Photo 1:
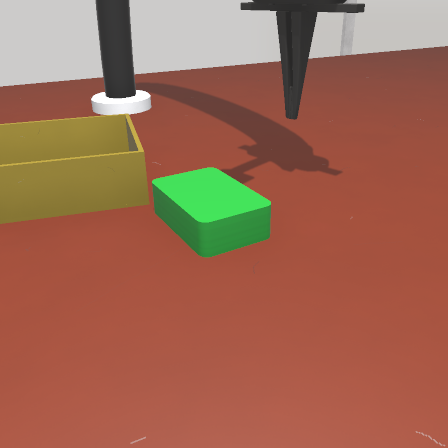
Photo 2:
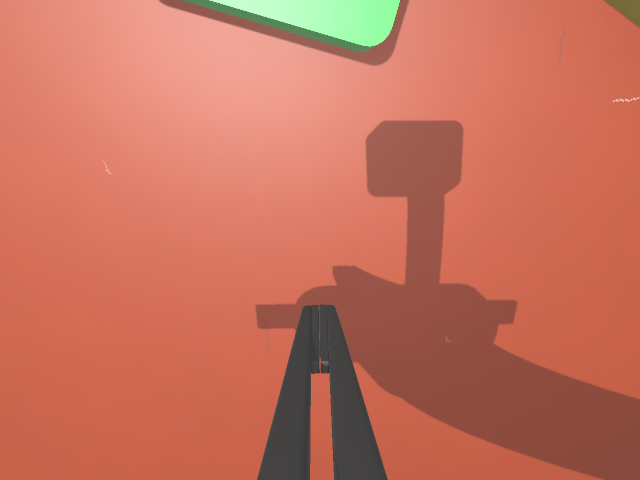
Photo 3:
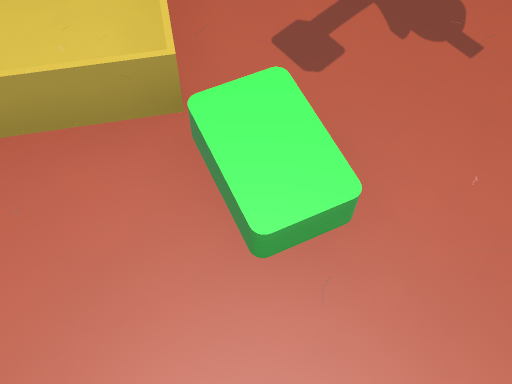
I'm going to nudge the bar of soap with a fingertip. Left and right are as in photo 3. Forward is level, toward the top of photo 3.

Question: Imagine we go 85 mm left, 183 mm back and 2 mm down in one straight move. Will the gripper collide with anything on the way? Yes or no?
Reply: No
